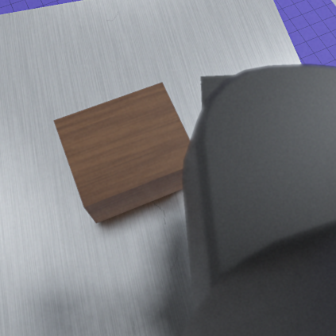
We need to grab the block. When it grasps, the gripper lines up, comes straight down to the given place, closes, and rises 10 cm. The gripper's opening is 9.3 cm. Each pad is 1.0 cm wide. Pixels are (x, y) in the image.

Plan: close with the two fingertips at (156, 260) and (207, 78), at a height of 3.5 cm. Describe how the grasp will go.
It slips out as the fingers close.
